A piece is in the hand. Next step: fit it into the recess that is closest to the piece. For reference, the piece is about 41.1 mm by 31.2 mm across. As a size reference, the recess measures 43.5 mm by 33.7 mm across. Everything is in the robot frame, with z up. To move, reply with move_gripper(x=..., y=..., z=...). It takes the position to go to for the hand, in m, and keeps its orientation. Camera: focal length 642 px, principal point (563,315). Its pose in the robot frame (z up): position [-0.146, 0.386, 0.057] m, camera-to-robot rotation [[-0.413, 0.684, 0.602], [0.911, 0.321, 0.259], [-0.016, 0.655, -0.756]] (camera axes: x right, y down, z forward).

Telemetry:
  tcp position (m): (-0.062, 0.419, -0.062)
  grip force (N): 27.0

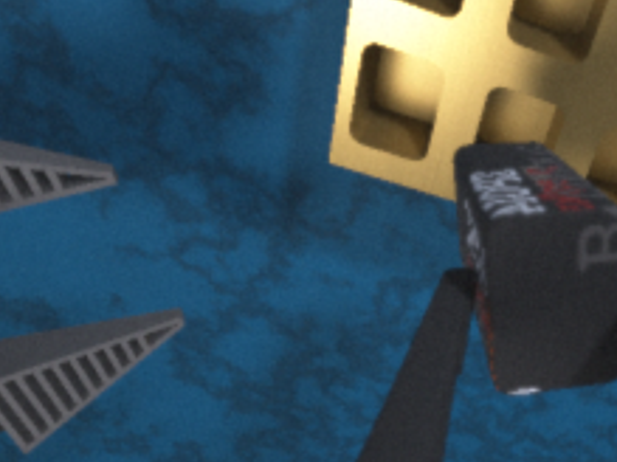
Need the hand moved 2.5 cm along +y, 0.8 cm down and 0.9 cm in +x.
move_gripper(x=-0.053, y=0.444, z=-0.070)
